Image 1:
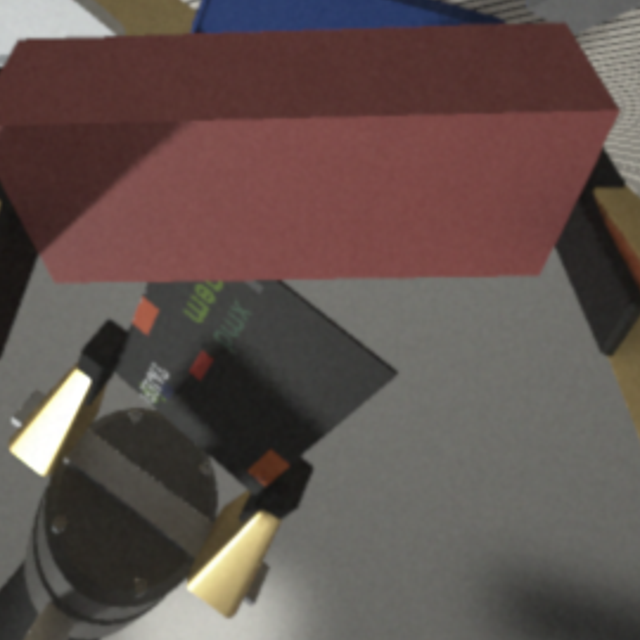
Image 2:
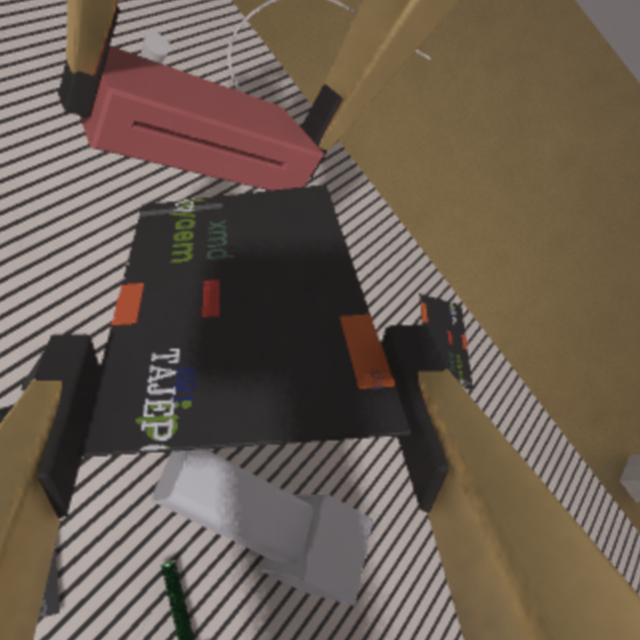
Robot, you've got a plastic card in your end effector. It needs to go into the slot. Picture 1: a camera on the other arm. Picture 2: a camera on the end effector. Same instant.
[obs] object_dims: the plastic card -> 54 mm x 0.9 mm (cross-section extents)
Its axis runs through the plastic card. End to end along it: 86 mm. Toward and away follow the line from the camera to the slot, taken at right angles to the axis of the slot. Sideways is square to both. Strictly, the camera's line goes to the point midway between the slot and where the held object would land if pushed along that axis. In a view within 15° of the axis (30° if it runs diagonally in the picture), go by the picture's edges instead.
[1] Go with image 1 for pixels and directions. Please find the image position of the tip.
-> [284, 284]
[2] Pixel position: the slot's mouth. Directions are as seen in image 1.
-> [282, 244]
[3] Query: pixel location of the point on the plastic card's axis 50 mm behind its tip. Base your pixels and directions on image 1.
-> [215, 382]
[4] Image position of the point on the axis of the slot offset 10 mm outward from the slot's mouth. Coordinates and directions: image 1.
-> [283, 276]
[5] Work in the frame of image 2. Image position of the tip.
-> [232, 195]
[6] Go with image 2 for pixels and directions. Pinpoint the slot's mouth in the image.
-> [216, 147]
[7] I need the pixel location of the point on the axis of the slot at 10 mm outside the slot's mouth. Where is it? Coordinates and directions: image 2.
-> [227, 164]
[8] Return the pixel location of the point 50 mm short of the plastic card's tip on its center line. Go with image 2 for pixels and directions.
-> [235, 304]
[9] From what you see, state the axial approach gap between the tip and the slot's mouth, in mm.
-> 19.7 mm
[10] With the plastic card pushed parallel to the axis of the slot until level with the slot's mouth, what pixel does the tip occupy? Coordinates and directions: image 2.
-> [211, 159]
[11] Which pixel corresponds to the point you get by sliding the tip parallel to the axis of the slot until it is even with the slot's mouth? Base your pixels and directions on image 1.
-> [282, 223]
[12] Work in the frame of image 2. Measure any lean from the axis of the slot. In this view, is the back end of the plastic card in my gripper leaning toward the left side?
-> Yes
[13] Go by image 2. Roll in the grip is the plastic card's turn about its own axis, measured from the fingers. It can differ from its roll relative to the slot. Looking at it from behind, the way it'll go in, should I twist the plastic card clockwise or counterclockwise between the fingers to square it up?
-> clockwise
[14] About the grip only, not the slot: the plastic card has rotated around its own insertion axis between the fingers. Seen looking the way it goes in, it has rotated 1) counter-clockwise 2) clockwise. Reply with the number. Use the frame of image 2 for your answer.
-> 1
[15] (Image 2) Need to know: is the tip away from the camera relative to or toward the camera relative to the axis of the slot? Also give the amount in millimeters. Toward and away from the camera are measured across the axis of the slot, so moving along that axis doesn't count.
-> Away, 2.6 mm
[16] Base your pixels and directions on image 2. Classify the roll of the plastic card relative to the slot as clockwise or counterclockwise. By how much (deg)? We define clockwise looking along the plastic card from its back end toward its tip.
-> Counterclockwise, 32°
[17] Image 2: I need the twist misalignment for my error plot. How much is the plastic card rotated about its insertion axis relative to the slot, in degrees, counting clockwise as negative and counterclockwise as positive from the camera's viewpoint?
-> 32°
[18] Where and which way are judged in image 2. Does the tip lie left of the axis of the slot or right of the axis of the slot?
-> Left
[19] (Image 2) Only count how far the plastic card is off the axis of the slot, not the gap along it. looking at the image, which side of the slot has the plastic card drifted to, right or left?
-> left
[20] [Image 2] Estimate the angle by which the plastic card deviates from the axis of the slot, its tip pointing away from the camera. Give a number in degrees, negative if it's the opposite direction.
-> 18
